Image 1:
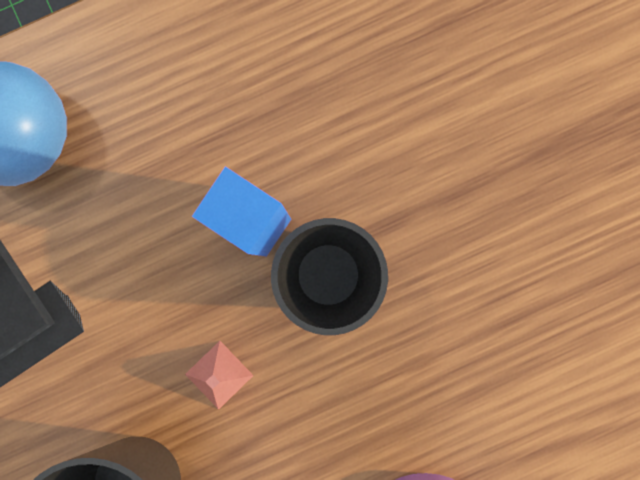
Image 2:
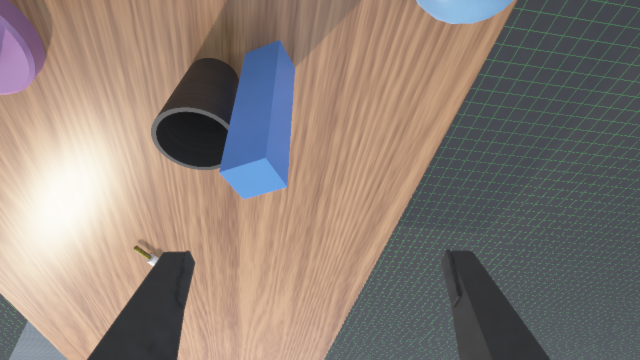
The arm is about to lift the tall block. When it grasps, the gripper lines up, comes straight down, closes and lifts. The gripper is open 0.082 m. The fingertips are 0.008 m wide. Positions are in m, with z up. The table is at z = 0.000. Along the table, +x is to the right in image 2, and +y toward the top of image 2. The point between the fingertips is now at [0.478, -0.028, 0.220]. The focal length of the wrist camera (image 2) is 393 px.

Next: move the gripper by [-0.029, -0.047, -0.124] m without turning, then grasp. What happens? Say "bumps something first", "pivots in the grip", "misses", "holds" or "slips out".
holds

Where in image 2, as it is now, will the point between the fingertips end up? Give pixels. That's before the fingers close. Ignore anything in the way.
[272, 119]

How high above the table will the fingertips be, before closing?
0.096 m

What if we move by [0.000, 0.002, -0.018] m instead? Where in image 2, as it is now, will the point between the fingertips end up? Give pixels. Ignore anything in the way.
[318, 209]

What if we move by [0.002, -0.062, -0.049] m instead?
[321, 234]
